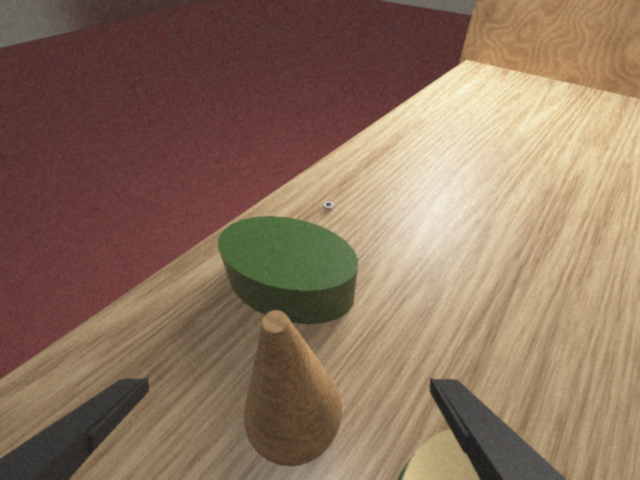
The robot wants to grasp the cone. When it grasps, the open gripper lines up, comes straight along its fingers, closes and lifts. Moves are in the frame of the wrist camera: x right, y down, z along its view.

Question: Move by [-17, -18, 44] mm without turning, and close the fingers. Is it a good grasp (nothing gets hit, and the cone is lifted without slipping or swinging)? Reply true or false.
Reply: false

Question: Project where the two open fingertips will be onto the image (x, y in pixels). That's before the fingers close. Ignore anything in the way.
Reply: [162, 295] and [353, 295]

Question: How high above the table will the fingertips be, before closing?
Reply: 112 mm
